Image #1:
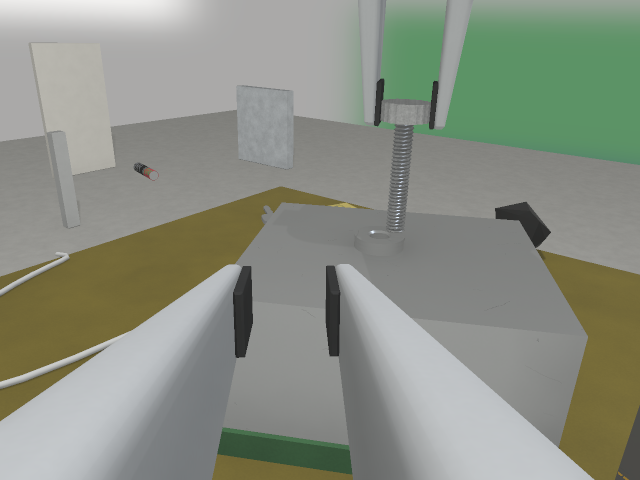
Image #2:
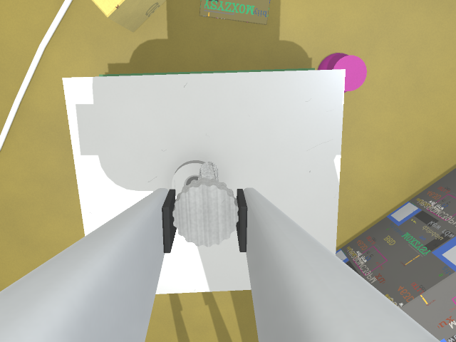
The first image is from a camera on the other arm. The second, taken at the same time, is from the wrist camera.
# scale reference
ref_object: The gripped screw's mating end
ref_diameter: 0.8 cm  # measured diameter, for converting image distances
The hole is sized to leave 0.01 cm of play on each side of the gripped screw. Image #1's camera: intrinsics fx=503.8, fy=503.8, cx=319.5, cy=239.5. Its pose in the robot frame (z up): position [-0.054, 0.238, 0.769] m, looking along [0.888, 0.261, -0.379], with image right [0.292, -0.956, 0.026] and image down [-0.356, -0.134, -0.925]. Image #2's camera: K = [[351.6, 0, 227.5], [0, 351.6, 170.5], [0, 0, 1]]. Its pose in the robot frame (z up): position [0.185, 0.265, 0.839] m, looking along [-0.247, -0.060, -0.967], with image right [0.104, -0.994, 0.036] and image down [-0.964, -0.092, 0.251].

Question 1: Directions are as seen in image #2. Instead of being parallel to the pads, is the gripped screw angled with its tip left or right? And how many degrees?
0.0 degrees
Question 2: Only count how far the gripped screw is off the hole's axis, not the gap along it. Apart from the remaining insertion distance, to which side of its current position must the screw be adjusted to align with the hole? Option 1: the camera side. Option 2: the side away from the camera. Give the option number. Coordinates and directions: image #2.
2
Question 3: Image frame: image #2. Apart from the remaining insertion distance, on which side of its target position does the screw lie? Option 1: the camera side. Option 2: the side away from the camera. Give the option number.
1
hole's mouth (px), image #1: (379, 234)
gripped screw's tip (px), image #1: (395, 229)
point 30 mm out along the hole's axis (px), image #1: (384, 163)
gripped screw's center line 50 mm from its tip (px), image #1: (405, 109)
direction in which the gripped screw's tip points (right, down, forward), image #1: [-0.03, 0.92, 0.38]
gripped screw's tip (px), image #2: (208, 170)
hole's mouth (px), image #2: (195, 185)
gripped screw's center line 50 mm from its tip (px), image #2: (206, 212)
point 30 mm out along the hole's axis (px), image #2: (190, 210)
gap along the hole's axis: 0.1 mm
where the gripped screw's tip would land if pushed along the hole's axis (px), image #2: (208, 170)
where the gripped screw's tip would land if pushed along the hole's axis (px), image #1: (395, 230)
